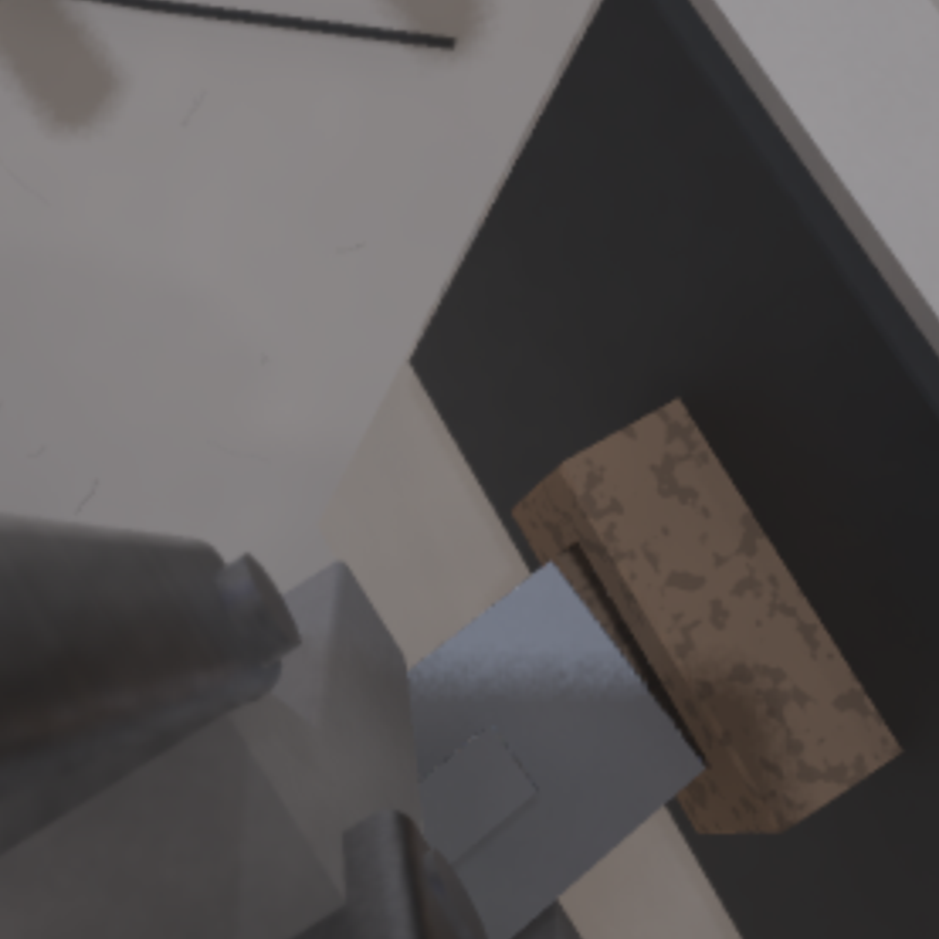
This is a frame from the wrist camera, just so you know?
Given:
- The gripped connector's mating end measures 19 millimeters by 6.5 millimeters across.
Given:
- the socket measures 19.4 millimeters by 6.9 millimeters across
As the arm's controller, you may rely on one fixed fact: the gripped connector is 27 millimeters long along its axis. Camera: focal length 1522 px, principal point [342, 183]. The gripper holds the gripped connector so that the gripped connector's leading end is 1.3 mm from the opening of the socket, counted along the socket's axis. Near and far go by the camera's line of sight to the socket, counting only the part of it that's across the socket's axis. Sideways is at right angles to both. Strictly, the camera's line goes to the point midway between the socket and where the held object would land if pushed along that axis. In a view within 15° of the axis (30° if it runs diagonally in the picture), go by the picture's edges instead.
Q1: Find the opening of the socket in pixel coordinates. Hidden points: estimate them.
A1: [630, 656]
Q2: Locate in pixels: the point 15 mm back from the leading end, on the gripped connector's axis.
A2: [472, 784]
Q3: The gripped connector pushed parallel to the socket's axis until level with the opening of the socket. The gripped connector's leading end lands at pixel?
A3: [630, 657]
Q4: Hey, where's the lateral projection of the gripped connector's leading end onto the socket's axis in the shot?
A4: [616, 664]
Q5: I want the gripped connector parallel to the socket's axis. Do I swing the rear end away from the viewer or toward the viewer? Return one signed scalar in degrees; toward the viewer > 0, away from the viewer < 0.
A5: -1
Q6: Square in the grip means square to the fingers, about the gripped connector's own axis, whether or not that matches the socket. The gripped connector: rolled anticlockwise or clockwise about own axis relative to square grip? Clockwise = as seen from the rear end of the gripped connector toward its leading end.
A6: Anticlockwise
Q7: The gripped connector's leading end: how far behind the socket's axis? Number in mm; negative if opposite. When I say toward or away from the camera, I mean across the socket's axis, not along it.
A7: 0.2
